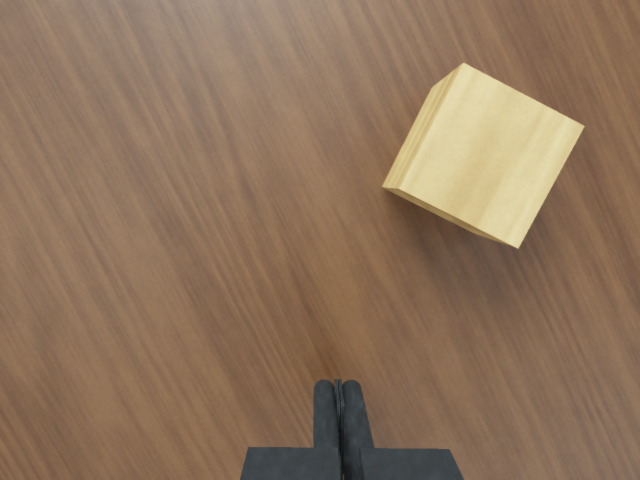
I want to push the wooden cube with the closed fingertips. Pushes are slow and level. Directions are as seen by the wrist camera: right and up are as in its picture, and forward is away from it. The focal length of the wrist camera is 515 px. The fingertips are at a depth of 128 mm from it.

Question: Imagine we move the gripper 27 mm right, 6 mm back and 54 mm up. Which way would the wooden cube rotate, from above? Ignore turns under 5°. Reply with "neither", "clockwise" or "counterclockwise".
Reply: neither

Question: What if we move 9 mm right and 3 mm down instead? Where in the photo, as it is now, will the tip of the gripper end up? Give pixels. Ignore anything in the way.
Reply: (374, 424)

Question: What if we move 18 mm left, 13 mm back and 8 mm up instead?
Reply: (258, 397)

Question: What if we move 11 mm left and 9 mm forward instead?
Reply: (293, 402)

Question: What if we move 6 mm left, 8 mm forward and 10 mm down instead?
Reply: (315, 440)
